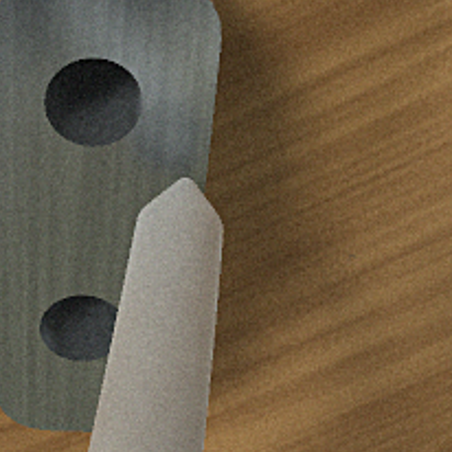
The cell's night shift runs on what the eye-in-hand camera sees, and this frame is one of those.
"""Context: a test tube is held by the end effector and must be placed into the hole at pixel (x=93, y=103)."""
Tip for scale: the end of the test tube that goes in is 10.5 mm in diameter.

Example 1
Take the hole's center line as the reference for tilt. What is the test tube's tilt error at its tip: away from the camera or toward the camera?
The tip is off by 3° toward the camera.
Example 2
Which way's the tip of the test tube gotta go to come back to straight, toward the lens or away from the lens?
Away
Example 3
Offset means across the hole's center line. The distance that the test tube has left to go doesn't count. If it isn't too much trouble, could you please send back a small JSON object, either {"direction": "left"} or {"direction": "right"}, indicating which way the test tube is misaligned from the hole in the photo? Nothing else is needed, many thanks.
{"direction": "right"}
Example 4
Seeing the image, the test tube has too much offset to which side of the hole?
The right
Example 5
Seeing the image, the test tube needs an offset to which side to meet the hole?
The left
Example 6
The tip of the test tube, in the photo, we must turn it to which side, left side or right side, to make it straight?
left
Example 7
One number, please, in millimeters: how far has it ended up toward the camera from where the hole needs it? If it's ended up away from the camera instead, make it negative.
-11.5 mm
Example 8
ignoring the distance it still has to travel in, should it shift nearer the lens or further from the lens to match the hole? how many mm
nearer the lens, 11.5 mm
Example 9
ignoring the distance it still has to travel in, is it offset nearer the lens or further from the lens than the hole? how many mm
further from the lens, 11.5 mm
